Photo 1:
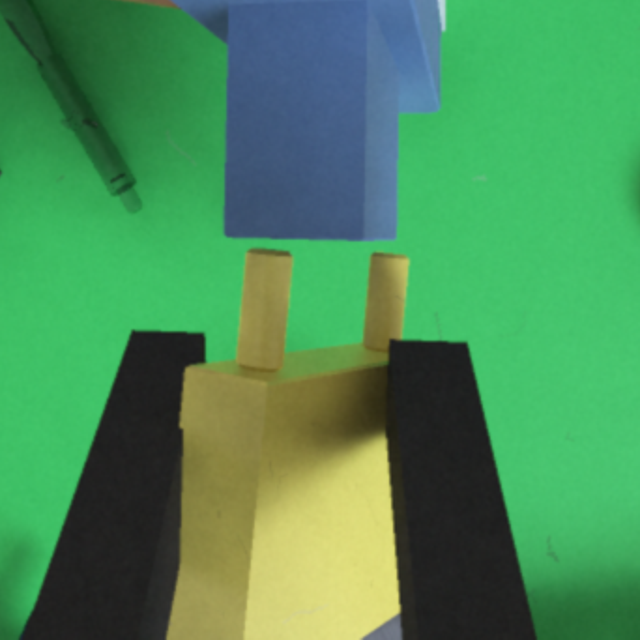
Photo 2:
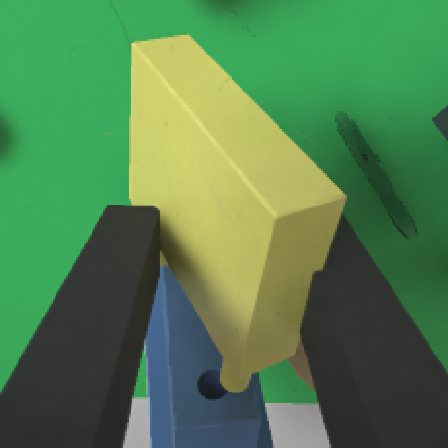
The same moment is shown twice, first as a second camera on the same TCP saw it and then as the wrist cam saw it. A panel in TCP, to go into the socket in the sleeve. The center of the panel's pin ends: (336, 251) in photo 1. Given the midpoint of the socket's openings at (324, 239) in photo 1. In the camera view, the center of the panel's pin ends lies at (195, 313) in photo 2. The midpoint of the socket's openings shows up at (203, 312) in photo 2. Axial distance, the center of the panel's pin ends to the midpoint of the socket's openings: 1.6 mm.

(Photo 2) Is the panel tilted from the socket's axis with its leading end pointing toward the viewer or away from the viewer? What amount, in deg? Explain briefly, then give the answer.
Leading end at (195, 313)
50 mm back along its center line: (221, 126)
If it were straight, that would be at (198, 128)
The difference has a component of 3.6 px away from the viewer
At about 3.66 px/mm, that's 3.6 / 3.66 = 1.0 mm
Its tail end leans asin(1.0 / 50) = 1° that way, so its leading end points toward the viewer
Answer: Toward, 1°

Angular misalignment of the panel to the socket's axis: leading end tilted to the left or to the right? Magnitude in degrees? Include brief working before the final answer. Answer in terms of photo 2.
Leading end at (195, 313)
50 mm back along its center line: (221, 126)
If it were straight, that would be at (198, 128)
The difference has a component of 22.6 px to the right
At about 6.13 px/mm, that's 22.6 / 6.13 = 3.7 mm
Its tail end leans asin(3.7 / 50) = 4° that way, so its leading end points to the left
Answer: Left, 4°

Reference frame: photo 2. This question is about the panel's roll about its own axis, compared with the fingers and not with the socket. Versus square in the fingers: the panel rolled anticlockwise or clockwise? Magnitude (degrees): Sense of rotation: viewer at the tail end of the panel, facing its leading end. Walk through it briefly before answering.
Across its leading end, its midline runs from (183, 318) to (206, 309)
Square in the fingers, that would run from (182, 312) to (208, 314)
So it's rolled about 29° anticlockwise
Answer: Anticlockwise, 29°

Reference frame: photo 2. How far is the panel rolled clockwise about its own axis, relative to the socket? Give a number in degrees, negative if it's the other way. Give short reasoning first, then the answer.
Across its leading end, its midline runs from (183, 318) to (206, 309)
Matched to the socket, that would run from (182, 314) to (208, 313)
So it's rolled about 21° anticlockwise
Answer: -21

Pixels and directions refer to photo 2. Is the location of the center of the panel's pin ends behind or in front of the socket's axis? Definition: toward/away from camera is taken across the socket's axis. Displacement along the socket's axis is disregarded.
In front

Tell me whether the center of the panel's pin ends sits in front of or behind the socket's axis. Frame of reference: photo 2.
In front

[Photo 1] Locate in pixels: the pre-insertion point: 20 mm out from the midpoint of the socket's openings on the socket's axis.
(321, 383)

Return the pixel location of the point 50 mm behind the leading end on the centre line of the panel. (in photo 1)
(303, 613)

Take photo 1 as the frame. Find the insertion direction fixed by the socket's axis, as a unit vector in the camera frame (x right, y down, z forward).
[0.02, -1.00, 0.04]

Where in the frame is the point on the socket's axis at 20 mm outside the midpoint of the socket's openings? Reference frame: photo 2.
(204, 251)

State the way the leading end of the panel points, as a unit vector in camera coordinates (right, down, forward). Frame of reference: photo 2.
[-0.10, 0.78, 0.62]

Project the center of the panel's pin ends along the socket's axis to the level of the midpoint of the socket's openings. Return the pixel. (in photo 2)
(195, 318)

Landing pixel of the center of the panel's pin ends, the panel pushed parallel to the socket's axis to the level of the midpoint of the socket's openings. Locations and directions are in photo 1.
(336, 239)

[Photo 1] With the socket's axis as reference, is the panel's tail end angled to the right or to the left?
Left

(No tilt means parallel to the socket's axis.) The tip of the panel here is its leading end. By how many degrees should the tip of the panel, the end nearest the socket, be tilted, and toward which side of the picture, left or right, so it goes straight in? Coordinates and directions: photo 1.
4° to the left
